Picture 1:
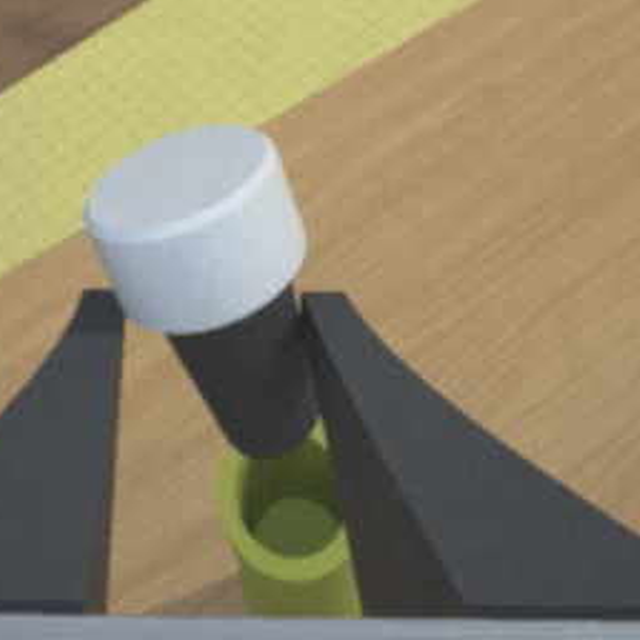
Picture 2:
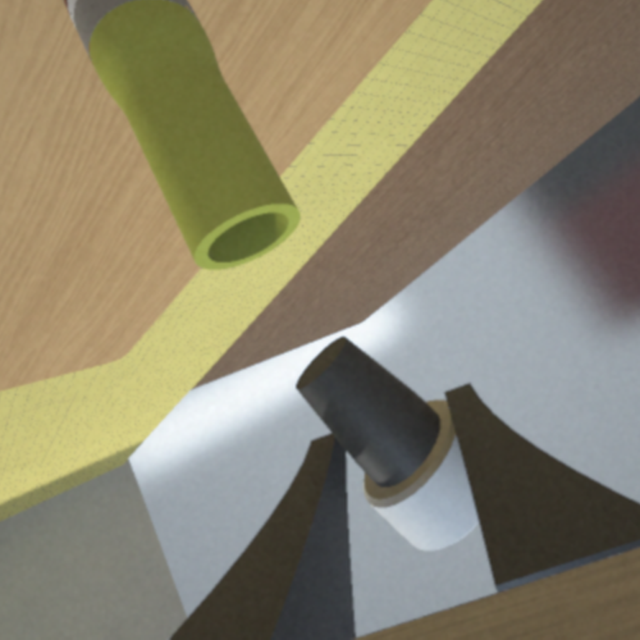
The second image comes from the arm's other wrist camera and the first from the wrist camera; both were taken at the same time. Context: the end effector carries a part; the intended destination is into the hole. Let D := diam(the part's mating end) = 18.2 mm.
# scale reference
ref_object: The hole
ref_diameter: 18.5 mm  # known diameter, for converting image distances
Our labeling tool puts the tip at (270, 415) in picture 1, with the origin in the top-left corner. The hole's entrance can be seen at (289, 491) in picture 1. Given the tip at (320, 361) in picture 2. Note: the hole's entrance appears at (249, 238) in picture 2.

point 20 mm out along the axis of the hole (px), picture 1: (282, 449)
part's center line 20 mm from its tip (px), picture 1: (225, 299)
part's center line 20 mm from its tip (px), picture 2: (389, 429)
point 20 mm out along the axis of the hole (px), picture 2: (291, 319)
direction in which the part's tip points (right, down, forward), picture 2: [-0.68, -0.72, -0.13]
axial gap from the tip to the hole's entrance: 30 mm
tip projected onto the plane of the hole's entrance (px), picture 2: (255, 237)
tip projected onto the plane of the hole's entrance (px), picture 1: (283, 483)
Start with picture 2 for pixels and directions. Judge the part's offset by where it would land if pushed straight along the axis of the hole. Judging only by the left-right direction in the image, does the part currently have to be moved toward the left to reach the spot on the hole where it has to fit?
Yes
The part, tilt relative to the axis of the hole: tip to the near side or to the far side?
near side
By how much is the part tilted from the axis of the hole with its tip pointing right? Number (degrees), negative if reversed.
-17
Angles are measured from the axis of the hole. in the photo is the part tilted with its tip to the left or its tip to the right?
left
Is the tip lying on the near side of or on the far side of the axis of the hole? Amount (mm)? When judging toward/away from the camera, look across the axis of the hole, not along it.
1 mm to the far side
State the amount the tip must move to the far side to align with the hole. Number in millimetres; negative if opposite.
-1
